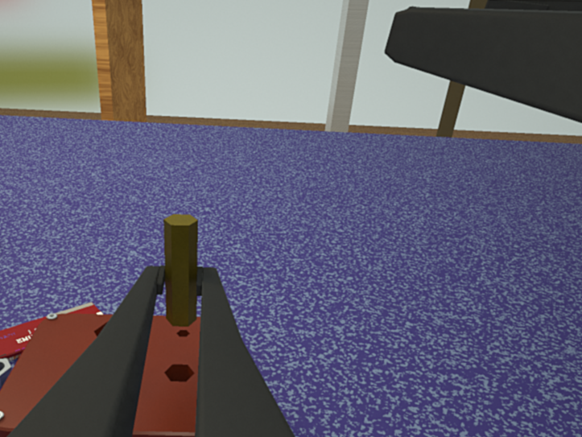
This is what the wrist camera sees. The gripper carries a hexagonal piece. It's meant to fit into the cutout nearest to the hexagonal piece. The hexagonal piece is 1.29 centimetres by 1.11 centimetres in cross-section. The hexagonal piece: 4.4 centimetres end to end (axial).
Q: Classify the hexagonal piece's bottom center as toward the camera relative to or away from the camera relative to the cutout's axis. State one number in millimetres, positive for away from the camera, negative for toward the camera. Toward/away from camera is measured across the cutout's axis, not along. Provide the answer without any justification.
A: 6.9

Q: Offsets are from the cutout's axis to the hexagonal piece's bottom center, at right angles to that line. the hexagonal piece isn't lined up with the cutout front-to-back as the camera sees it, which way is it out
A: back, away from the camera
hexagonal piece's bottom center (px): [181, 319]
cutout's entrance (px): [179, 372]
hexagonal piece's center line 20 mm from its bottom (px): [181, 276]
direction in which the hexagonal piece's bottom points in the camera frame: [-0.02, 0.88, 0.48]
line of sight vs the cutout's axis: 50.1 degrees
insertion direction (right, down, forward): [-0.02, 0.88, 0.48]
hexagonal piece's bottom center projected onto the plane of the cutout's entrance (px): [181, 362]
